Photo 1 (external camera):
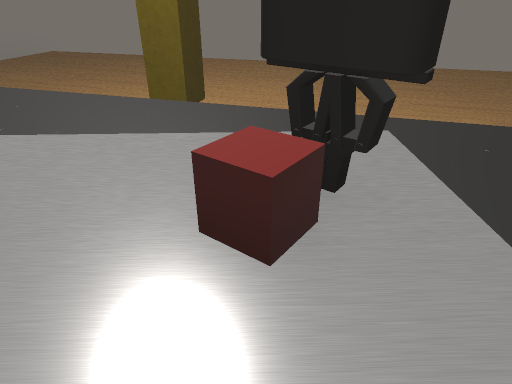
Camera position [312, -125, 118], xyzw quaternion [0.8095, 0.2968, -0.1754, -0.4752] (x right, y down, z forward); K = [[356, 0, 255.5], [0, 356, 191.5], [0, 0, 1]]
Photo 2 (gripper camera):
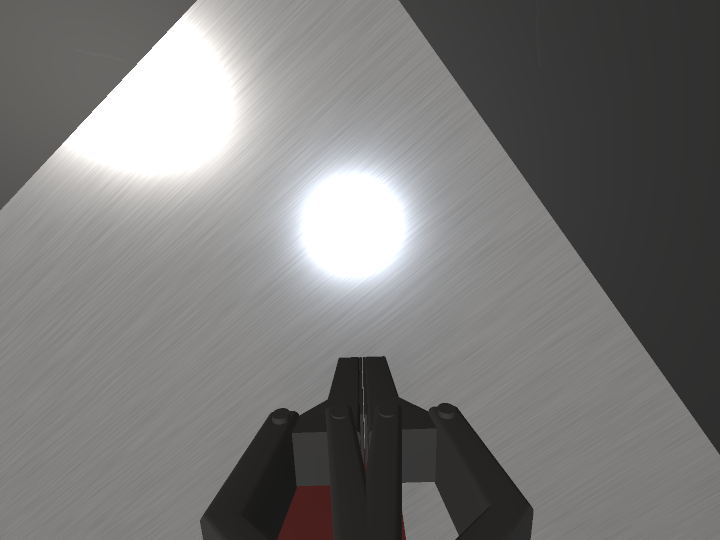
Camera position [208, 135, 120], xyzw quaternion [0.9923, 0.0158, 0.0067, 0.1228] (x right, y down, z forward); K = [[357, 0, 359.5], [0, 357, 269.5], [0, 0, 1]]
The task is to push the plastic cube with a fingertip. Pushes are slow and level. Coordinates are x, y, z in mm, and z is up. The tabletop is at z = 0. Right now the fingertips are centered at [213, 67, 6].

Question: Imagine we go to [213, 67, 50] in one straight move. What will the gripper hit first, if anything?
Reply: Nothing
